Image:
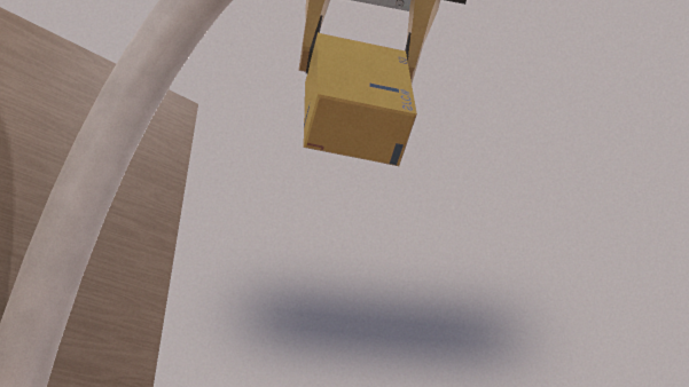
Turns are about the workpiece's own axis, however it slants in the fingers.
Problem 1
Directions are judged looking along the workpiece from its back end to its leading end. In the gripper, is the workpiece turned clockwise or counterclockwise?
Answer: counterclockwise

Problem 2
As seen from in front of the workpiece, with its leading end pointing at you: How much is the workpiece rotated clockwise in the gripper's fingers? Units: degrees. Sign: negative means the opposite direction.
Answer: 4
